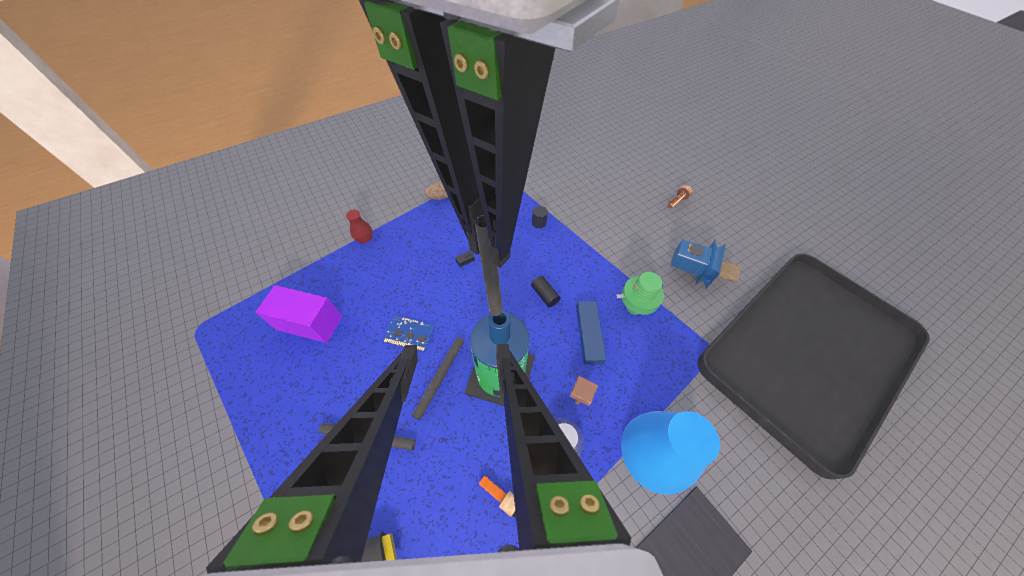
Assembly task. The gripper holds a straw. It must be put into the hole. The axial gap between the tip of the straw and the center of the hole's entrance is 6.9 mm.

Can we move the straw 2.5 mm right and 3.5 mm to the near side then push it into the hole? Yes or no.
No. Swing the straw's upper end 3° right and 3° to the near side, pivoting on its lower end. Then make that move, and slide it straight in.
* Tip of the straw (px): (495,310)
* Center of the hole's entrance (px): (499,318)
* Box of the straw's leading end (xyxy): [489, 304, 502, 315]
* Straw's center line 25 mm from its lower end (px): (493,290)
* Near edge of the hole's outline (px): (499,324)
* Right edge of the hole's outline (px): (506,318)
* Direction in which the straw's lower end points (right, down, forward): [0.03, 0.57, 0.82]
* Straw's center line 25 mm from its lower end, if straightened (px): (495,292)
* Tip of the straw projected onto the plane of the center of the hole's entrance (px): (496,314)
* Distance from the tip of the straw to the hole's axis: 4.3 mm
